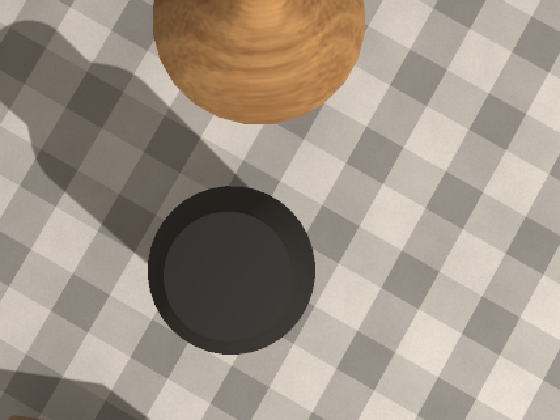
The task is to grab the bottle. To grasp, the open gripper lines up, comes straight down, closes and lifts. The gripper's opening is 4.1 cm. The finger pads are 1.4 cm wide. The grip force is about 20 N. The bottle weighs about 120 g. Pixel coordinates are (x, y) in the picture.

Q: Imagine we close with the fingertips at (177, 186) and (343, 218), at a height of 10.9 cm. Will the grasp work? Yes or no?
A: No
